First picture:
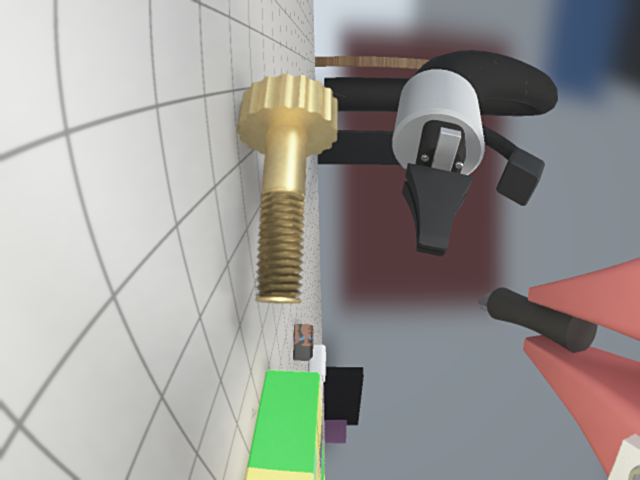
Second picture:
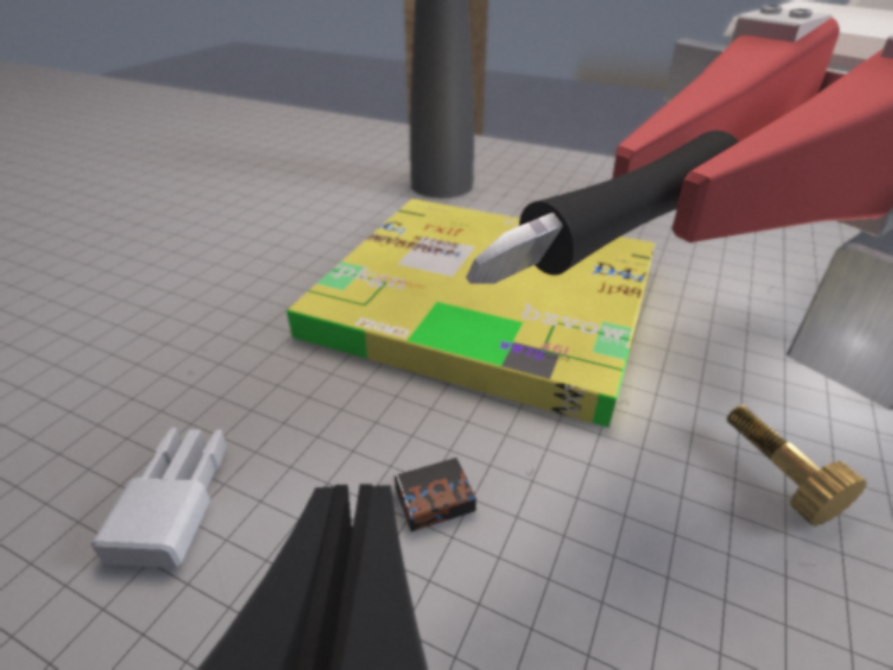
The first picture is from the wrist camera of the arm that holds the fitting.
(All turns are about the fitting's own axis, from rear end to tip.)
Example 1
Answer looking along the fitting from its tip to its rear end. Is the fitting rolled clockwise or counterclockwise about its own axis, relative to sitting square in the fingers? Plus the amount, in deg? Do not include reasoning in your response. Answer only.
Clockwise, 27.4°
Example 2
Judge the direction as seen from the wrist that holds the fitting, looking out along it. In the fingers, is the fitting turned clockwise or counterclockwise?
Counterclockwise
